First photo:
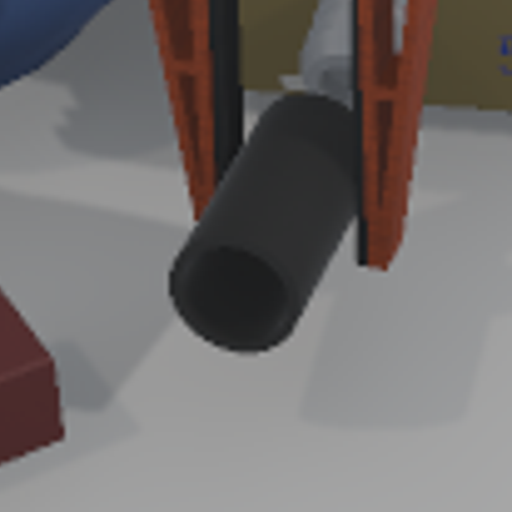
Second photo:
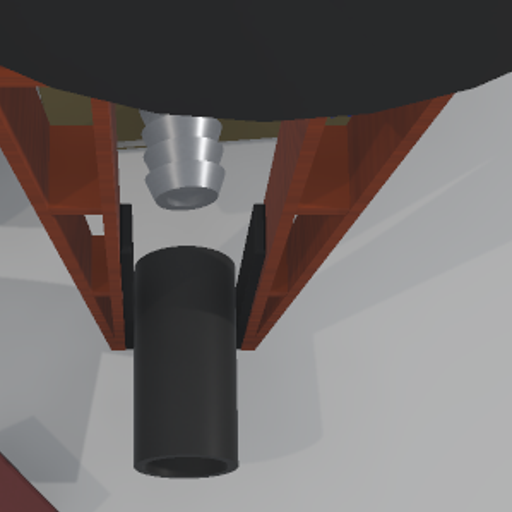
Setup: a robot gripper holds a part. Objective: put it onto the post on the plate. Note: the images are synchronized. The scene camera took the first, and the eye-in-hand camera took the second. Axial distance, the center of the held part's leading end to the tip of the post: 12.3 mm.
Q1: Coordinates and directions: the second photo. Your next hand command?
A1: Tilt the part's tail end 4° right and 7° farther from the camera, pivoting on its leading end. Shift the part 1.4 mm right and 1.6 mm closer to the camera. Then slide it straight on.
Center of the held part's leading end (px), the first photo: (317, 148)
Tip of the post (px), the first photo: (343, 87)
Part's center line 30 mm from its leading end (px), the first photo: (252, 263)
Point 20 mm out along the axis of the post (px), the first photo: (313, 174)
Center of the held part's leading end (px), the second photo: (184, 267)
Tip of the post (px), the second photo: (186, 198)
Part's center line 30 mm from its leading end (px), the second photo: (185, 424)
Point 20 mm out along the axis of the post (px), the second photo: (195, 305)
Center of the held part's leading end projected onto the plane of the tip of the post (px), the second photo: (179, 202)
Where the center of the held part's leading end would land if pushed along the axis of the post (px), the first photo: (335, 95)
